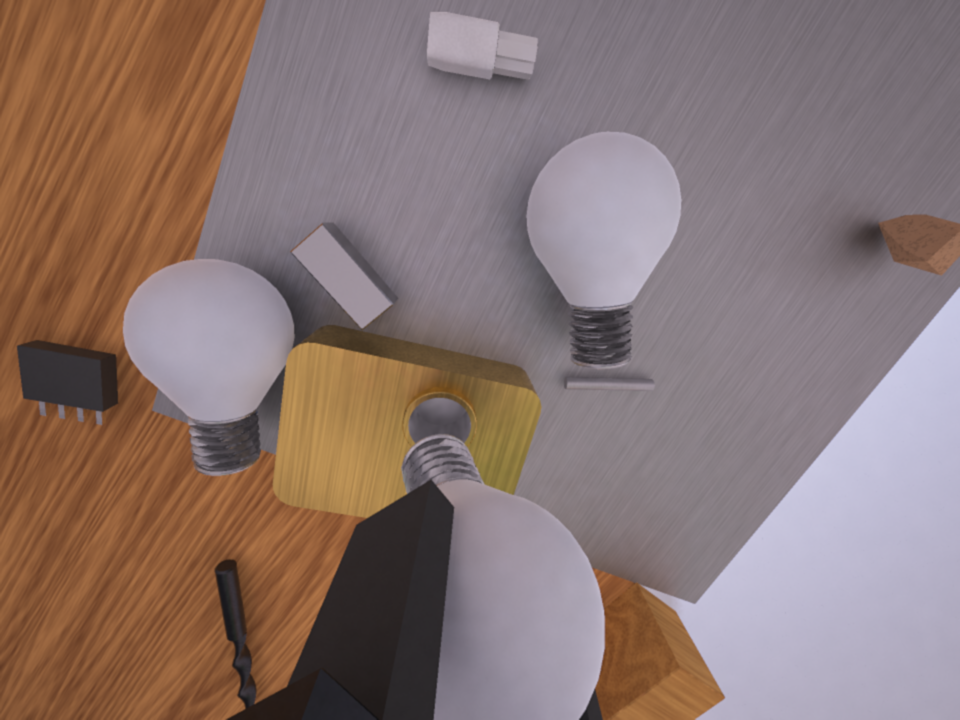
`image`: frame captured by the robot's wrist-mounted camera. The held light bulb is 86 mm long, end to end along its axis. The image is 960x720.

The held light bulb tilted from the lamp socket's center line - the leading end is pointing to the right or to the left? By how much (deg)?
15.0° left
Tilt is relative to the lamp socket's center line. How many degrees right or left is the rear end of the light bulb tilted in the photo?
15.0° right.
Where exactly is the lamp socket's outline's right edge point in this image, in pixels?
[470, 428]
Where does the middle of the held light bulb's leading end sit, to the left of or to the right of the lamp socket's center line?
Left
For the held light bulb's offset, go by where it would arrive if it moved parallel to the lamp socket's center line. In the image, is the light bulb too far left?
Yes
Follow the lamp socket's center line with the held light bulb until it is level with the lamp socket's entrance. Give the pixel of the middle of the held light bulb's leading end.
[437, 430]
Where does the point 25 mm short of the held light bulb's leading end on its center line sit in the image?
[452, 510]
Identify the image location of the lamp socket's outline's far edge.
[437, 453]
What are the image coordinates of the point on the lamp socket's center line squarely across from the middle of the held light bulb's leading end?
[437, 456]
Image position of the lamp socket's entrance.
[439, 426]
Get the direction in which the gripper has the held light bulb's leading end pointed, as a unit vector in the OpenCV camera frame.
[-0.31, -0.41, 0.86]
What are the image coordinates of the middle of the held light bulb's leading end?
[435, 461]
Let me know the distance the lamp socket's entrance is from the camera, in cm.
17.5 cm
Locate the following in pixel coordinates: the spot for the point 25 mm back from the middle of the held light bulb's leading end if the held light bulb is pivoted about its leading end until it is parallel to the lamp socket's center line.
[432, 505]
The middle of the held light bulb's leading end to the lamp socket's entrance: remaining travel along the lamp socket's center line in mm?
23.1 mm
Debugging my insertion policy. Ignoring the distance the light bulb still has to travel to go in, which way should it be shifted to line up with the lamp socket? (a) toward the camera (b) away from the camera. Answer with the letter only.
a
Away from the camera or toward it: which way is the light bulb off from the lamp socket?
away
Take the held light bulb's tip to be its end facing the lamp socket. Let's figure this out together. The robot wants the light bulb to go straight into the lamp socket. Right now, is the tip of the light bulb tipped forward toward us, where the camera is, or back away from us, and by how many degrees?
Forward toward us, 5.1 degrees.
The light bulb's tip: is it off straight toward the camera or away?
Toward, by 5.1°.
